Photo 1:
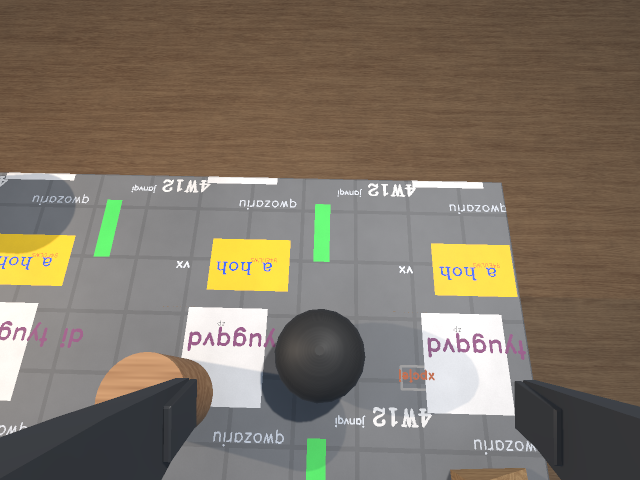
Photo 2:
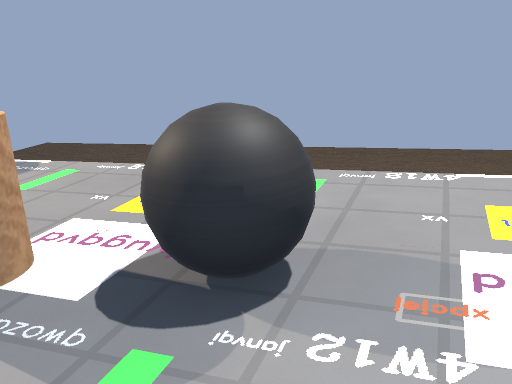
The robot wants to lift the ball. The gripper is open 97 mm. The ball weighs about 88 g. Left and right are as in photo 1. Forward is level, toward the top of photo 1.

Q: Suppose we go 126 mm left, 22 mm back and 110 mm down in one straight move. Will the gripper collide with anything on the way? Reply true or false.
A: false
